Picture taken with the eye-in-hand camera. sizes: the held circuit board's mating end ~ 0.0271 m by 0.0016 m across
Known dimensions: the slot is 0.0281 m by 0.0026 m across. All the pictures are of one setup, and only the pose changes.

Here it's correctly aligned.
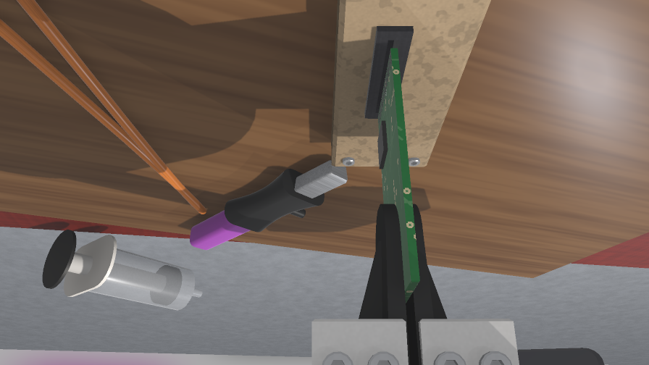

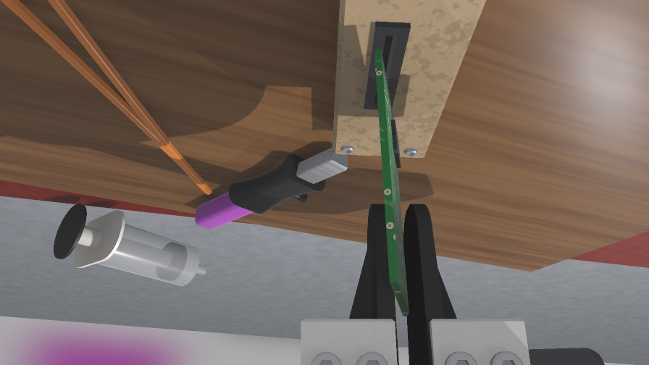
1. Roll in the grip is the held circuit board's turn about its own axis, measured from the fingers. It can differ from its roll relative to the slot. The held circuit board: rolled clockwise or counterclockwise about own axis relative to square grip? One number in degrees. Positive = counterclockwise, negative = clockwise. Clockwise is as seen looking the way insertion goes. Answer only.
14
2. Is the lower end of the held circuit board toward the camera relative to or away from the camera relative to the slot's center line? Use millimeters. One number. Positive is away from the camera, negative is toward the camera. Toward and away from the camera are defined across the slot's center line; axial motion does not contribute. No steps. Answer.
-3.1

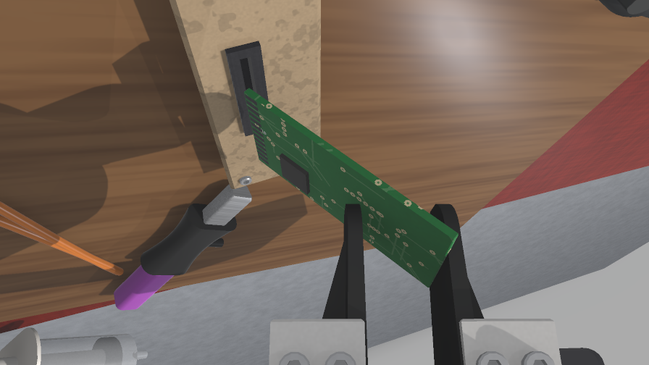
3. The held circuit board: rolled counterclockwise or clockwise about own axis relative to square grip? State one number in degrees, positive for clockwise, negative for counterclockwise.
-2
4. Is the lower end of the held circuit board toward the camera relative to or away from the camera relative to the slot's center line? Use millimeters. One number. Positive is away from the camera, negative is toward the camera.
-3.8

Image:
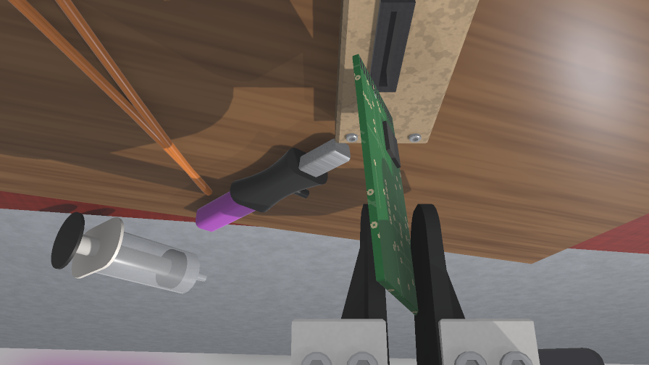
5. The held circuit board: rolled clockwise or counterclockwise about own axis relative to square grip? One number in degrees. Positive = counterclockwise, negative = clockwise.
24

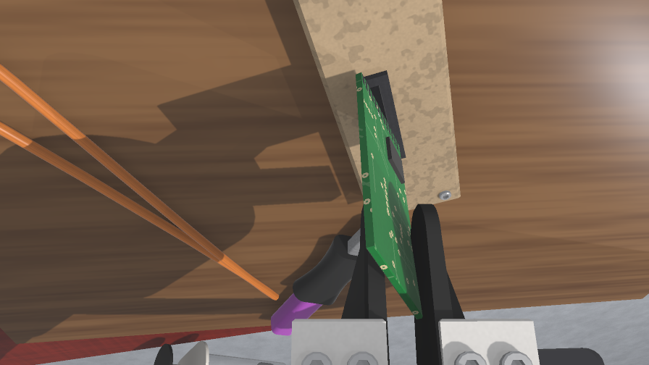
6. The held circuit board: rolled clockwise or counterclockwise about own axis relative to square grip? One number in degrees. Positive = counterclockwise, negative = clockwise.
27
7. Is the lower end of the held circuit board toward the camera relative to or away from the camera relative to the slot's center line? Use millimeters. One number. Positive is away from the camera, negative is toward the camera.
-6.8

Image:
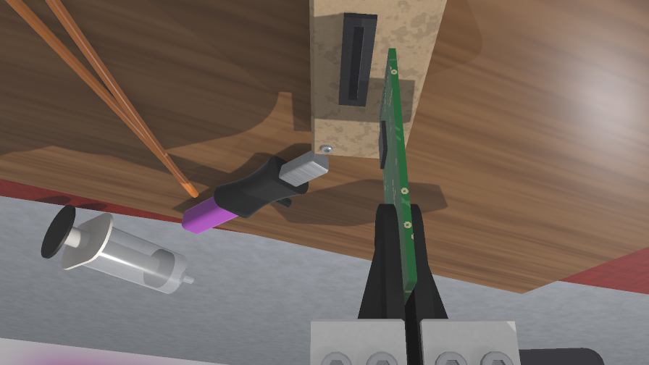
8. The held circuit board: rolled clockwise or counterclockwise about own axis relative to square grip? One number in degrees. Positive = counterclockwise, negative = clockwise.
2
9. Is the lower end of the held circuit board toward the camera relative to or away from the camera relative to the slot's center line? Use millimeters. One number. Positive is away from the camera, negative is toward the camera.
-4.5

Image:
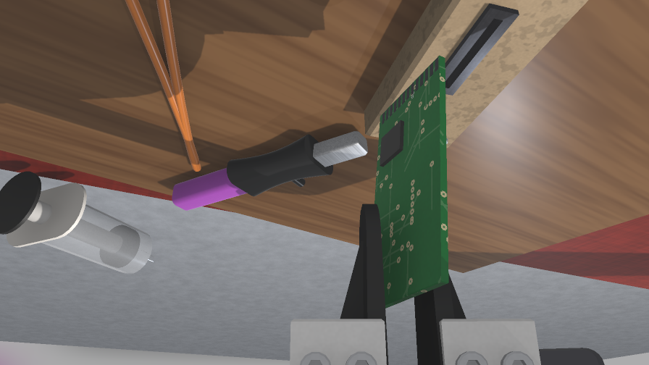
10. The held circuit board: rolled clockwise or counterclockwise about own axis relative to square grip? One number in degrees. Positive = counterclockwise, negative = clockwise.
-24
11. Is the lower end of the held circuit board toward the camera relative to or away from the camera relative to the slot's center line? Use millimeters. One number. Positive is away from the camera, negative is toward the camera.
-9.7

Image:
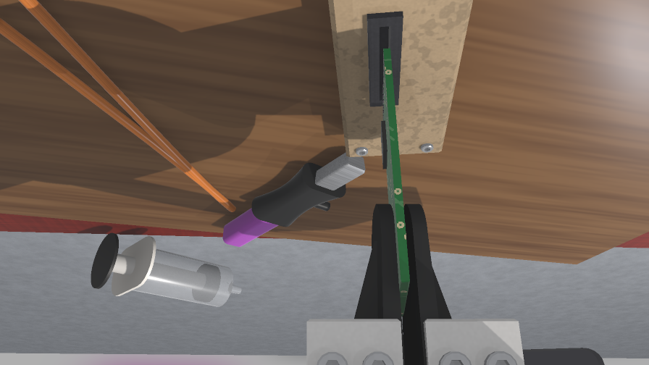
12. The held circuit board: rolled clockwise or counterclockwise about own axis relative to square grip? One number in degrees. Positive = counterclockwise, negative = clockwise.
6
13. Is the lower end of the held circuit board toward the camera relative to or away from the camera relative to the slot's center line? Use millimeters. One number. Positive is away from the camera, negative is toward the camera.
0.0
